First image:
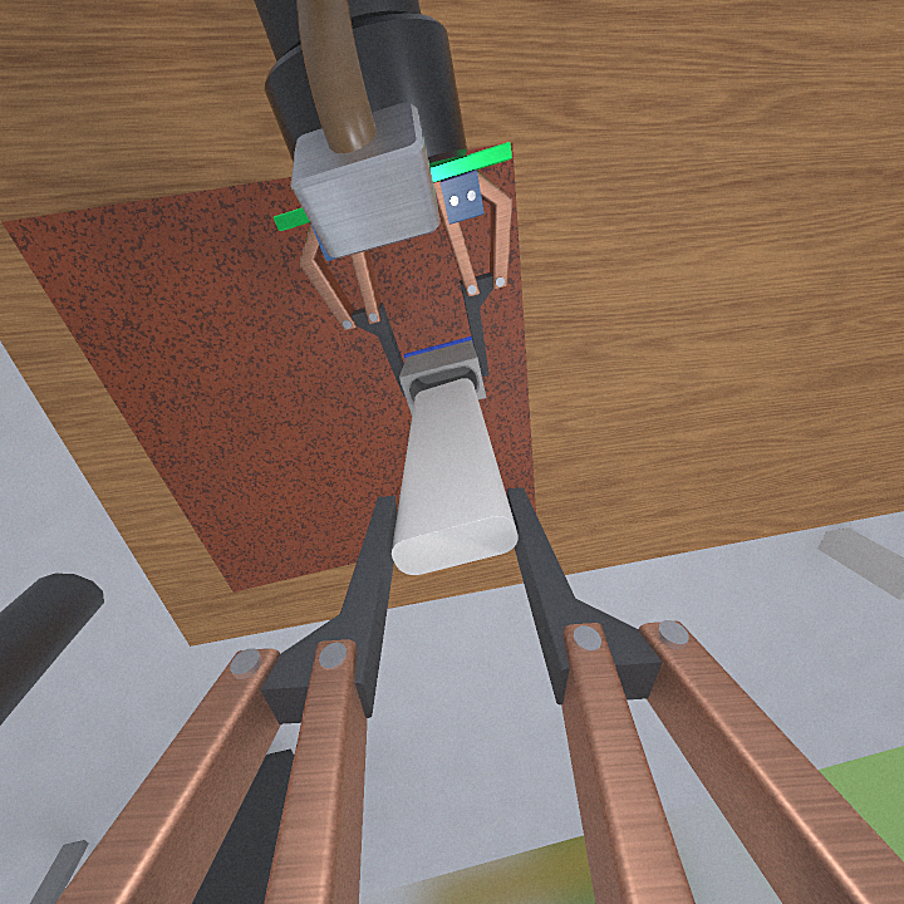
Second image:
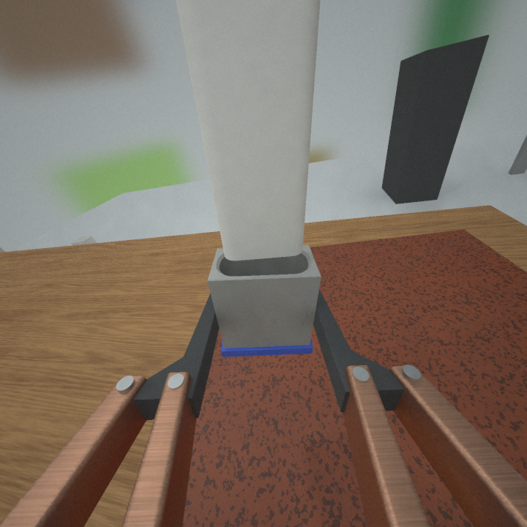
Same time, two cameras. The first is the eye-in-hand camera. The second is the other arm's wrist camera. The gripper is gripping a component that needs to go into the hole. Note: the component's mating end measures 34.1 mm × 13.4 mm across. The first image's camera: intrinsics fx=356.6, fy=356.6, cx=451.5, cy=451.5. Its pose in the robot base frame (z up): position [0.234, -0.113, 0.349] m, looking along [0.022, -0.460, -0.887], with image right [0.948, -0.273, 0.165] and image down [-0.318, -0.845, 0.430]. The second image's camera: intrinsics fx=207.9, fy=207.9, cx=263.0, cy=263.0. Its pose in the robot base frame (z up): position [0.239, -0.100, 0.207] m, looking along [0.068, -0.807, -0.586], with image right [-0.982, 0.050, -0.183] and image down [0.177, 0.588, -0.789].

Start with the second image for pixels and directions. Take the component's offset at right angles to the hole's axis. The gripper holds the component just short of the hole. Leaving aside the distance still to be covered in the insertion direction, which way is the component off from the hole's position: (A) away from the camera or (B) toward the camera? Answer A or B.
A
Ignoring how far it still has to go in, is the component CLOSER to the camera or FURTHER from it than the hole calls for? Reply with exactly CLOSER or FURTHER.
FURTHER
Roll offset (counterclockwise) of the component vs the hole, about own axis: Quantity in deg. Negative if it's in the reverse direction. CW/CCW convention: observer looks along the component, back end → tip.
+3
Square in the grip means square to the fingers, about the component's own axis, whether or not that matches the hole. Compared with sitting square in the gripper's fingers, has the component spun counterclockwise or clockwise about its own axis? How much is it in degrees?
14° counterclockwise
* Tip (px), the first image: (444, 395)
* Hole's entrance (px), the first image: (443, 388)
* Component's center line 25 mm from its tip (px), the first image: (446, 413)
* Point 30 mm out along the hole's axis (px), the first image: (443, 407)
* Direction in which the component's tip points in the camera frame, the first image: [-0.04, -0.48, 0.88]
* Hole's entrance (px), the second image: (263, 260)
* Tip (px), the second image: (263, 250)
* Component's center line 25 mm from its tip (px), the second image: (260, 193)
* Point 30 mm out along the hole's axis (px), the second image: (260, 190)
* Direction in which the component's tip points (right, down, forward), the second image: [0.05, 0.81, 0.58]
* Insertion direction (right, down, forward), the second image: [0.03, 0.81, 0.59]
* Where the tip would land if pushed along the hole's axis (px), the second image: (263, 255)
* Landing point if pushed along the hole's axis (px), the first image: (444, 394)
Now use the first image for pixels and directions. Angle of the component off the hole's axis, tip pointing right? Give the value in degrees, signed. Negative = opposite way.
-1
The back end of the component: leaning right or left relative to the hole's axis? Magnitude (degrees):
1° right
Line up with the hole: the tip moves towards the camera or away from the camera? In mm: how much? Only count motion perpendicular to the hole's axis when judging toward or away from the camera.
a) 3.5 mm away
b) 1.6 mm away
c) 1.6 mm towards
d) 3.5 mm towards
d
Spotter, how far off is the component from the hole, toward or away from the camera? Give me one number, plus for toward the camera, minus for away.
-3.5 mm
